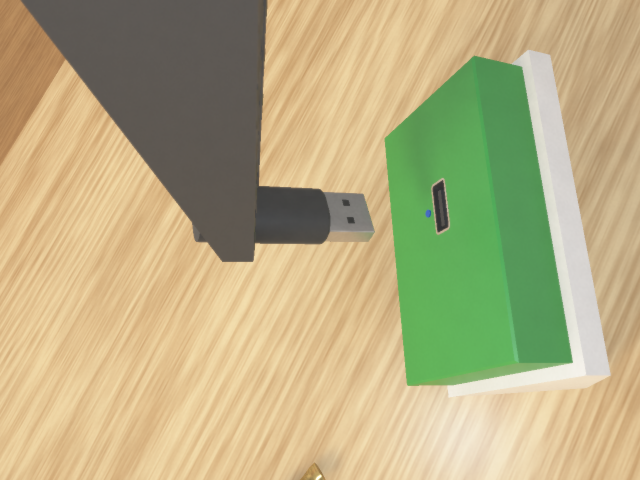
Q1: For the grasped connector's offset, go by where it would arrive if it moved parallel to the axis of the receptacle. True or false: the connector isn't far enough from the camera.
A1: False
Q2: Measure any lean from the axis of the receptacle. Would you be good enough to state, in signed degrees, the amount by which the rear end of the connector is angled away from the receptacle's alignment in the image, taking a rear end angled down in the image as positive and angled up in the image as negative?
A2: +4°
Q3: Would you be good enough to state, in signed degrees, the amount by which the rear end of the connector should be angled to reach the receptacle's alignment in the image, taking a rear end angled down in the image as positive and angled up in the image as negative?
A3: -4°
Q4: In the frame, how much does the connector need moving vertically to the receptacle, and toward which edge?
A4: 4.8 mm, toward the top edge
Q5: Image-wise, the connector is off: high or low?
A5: Low
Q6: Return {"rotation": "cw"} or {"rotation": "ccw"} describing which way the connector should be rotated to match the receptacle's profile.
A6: {"rotation": "cw"}
